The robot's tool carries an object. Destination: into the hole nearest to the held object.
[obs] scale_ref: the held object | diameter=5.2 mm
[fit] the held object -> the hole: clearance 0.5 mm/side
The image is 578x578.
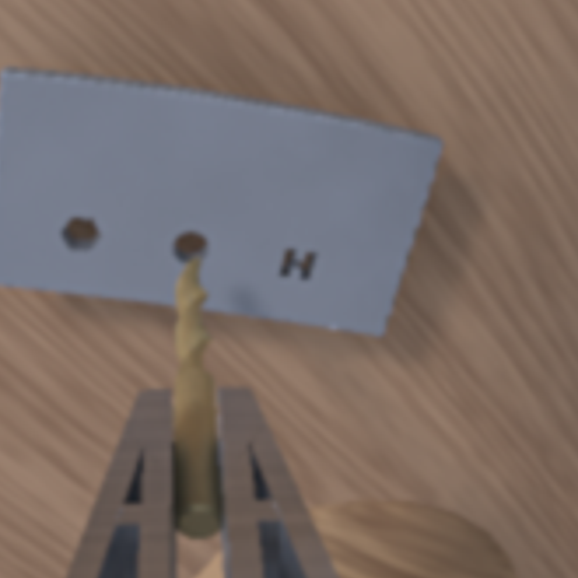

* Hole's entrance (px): (190, 248)
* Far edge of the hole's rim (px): (191, 264)
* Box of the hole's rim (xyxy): [172, 231, 209, 264]
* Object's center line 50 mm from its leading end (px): (197, 463)
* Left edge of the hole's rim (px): (172, 248)
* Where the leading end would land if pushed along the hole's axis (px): (190, 246)
